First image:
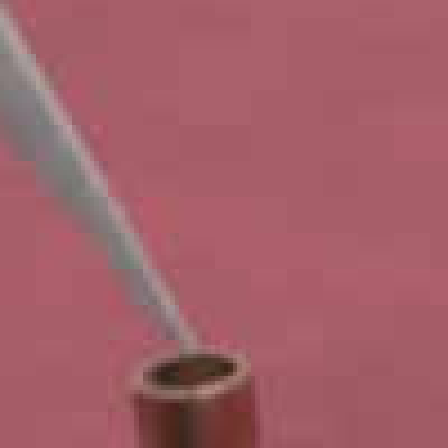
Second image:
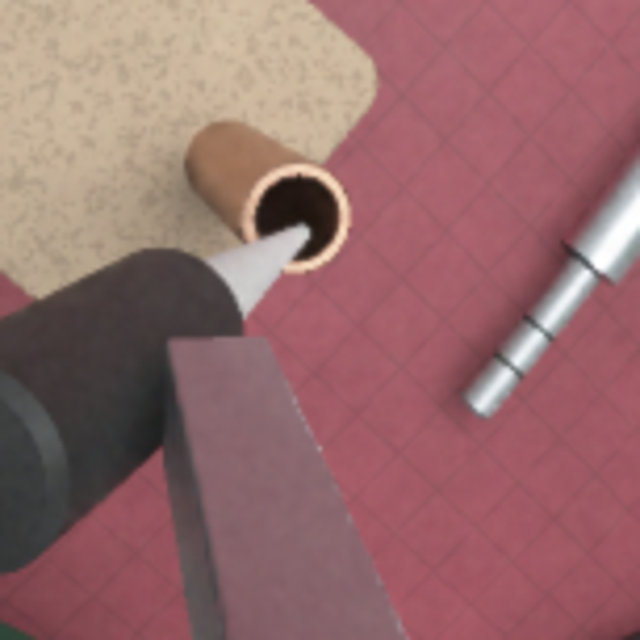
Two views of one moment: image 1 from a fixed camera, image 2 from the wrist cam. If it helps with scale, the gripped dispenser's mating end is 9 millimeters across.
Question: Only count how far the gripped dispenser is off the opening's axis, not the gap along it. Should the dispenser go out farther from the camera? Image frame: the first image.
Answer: Yes
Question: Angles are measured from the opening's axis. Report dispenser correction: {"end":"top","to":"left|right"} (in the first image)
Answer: {"end":"top","to":"right"}
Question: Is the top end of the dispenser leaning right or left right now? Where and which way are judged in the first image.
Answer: Left
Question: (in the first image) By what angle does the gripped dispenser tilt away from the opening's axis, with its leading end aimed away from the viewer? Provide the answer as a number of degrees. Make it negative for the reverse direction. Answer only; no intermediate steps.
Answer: 1
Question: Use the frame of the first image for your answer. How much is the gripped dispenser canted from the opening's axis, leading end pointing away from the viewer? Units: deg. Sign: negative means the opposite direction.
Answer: 1
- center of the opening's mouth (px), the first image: (191,371)
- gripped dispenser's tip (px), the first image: (189,351)
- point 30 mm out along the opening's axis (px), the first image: (160,108)
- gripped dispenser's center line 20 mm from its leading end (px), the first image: (89,205)
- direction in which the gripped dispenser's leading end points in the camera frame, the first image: [0.53, 0.75, 0.39]
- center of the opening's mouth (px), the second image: (297,218)
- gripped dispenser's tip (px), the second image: (302,232)
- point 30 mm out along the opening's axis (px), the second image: (362,270)
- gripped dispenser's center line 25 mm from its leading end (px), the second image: (241,276)
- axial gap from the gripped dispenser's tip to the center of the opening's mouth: 2.8 mm
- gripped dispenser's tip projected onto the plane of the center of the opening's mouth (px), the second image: (297,228)
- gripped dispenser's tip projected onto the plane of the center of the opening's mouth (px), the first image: (192,375)
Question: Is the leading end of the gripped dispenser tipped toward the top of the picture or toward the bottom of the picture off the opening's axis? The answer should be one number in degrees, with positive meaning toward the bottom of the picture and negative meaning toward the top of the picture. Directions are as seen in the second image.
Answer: -1
